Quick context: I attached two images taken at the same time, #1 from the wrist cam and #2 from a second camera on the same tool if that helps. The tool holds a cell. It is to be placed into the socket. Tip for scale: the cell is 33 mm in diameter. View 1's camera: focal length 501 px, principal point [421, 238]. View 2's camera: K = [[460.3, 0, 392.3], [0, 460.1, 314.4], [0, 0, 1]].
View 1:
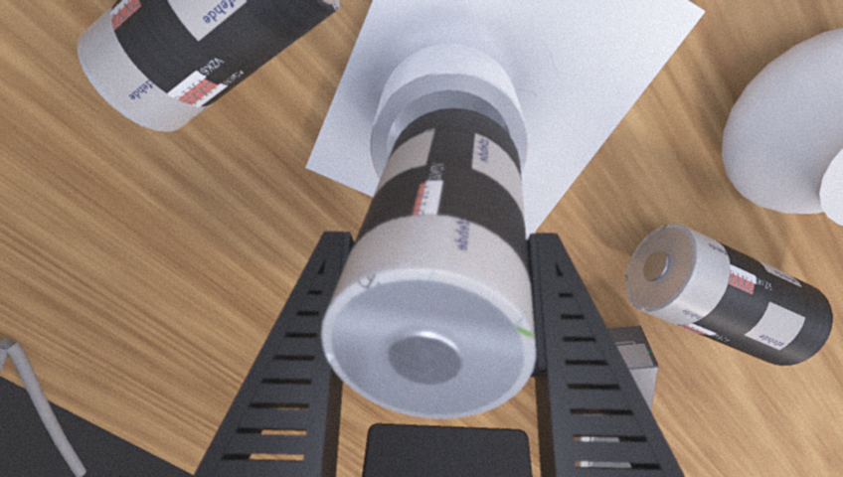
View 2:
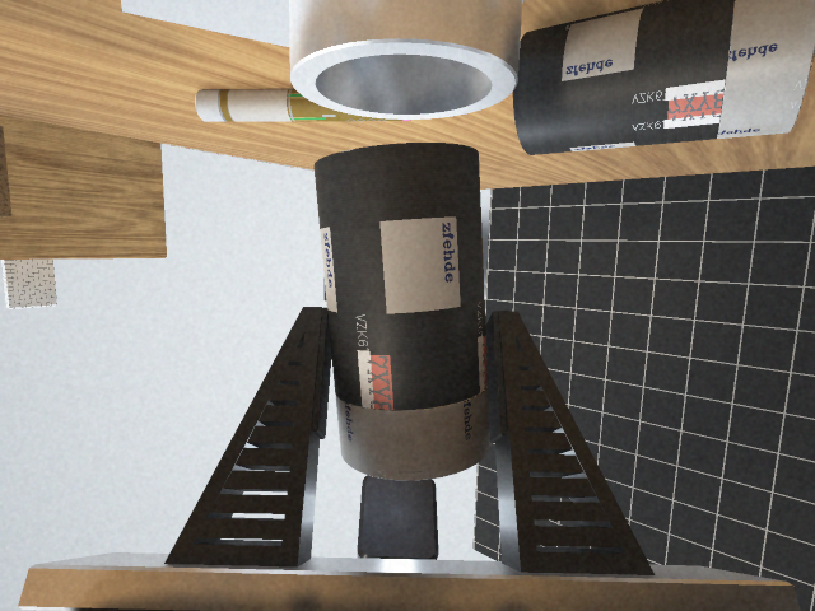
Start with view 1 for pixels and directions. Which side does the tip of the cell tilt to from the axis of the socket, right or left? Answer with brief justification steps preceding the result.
Tip at [454, 170]
50 mm back along its center line: [433, 305]
If it were straight, that would be at [459, 307]
The difference has a component of 26.6 px left
At about 5.85 px/mm, that's 26.6 / 5.85 = 4.5 mm
Its rear end leans asin(4.5 / 50) = 5° that way, so its tip points right
Answer: Right

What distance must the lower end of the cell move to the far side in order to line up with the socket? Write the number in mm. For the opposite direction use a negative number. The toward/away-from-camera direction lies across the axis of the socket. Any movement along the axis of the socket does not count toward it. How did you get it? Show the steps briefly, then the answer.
View 1: tip at [454, 170], socket at [448, 151]
View 2: tip at [395, 159], socket at [403, 90]
Let g be the gap along the axis, d the offset away from view 1's camera, and s the offset to the right in view 1
s ≈ 1.2 mm
In view 1 it looks 4.8 mm out along the axis: 0.43 g + 0.9 d - 0.01 s = 4.8
In view 2 it looks 12.7 mm out along the axis: 0.95 g - 0.3 d + 0.01 s = 12.7
Solving: g = 13.1 mm, d = -0.9 mm
Answer: 0.9
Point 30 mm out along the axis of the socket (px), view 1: [450, 209]
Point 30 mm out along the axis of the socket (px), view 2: [399, 244]
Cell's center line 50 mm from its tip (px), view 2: [411, 396]
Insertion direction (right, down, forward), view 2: [0.02, -0.99, -0.15]
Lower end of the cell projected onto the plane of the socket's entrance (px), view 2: [397, 91]
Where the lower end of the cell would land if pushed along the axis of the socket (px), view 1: [453, 148]
